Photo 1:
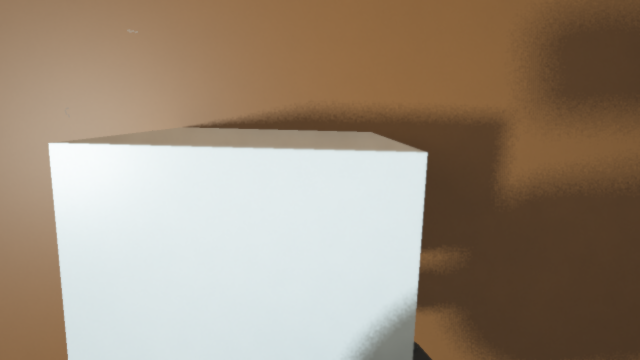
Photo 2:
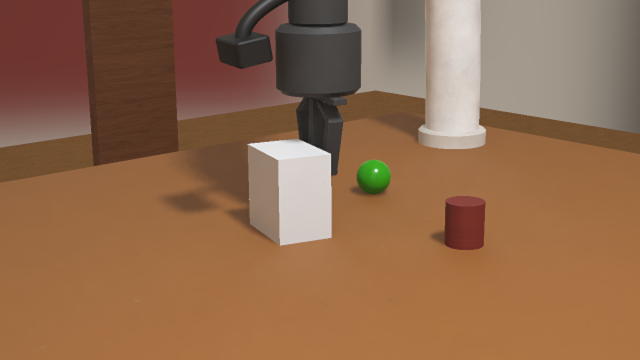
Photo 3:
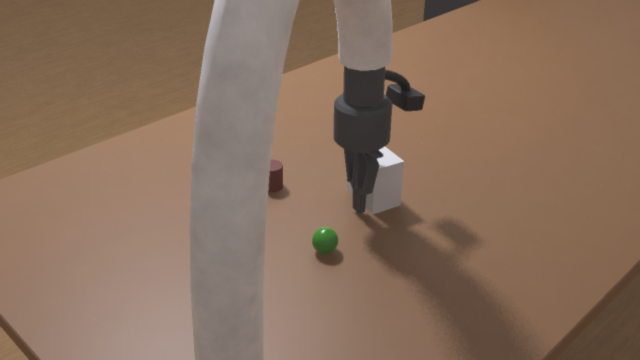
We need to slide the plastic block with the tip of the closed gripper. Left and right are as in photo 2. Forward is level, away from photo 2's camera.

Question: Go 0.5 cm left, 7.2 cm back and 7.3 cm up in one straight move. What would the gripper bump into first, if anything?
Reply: The plastic block
